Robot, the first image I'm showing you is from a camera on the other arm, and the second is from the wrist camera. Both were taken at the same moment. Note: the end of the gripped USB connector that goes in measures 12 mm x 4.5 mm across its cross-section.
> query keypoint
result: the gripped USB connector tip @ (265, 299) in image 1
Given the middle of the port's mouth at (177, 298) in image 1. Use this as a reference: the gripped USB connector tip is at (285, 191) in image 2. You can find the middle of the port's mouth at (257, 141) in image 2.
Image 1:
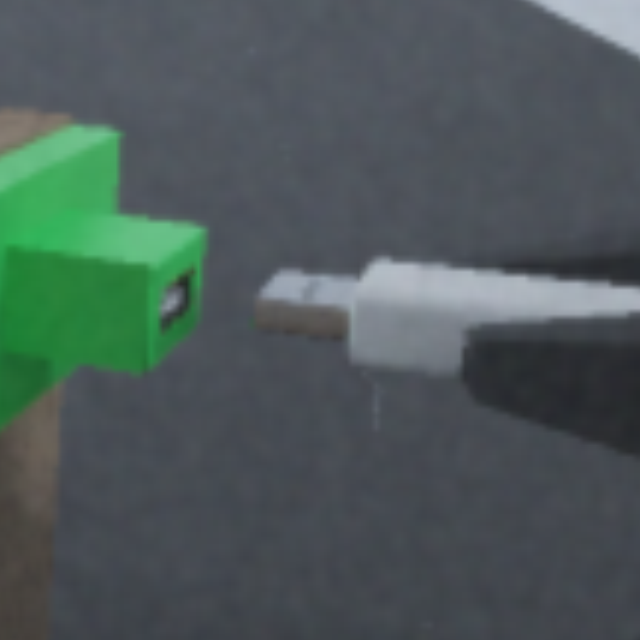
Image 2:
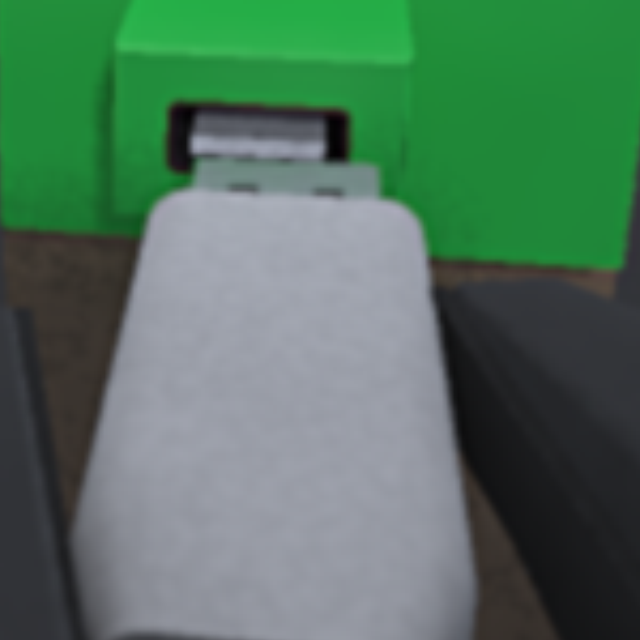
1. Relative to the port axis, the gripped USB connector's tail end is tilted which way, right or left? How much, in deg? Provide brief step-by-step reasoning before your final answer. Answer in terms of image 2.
Tip at (285, 191)
30 mm back along its center line: (274, 427)
If it were straight, that would be at (267, 438)
The difference has a component of 5.9 px right
At about 20.77 px/mm, that's 5.9 / 20.77 = 0.3 mm
Its tail end leans asin(0.3 / 30) = 1° that way, so its tip points left
Answer: Right, 1 deg
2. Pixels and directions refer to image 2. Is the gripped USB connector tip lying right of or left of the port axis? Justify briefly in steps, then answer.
Tip at (285, 191), port at (257, 141)
Gap along the axis ≈ 10.9 mm
Pushed straight in, it lands at (290, 131)
Its miss has a component of 31.8 px right
Scale that way ≈ 13.84 px/mm
Offset = 31.8 / 13.84 = 2.3 mm
Answer: Right
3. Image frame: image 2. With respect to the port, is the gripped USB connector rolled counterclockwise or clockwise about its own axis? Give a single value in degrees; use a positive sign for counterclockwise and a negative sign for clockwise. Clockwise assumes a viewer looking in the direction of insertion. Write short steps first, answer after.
Across its tip, its midline runs from (195, 186) to (378, 196)
Matched to the port, that would run from (195, 186) to (377, 196)
So it's rolled about 0°
Answer: 0
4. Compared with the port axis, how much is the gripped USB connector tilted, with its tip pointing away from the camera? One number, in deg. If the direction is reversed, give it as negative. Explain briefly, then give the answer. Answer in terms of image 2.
If it were straight, the gripped USB connector would be seen about 24° from end-on
It's seen about 23° from end-on
Its tail end leans 24 - 23 = 1° towards the camera, so its tip points away from the camera
Answer: 1
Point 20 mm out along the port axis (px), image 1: (332, 322)
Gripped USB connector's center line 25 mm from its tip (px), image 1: (469, 324)
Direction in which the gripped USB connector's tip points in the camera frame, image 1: [-0.91, -0.16, 0.37]
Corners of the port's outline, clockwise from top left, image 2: (171, 104), (347, 113), (343, 178), (170, 168)
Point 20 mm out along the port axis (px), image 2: (242, 262)
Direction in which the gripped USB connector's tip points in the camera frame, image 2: [0.19, -0.35, 0.92]
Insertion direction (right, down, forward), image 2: [0.20, -0.37, 0.91]
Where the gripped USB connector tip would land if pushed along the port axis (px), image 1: (183, 287)
